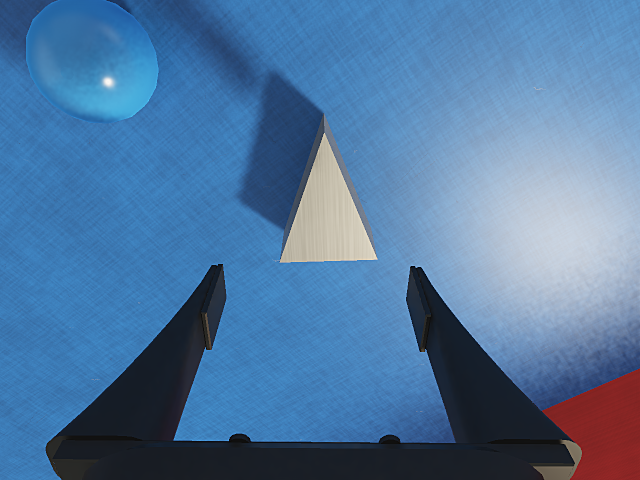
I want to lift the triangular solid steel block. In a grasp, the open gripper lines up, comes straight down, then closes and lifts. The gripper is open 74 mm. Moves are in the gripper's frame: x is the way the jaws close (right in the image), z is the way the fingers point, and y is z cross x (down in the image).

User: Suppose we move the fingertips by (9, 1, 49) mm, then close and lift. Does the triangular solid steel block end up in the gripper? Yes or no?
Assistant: No
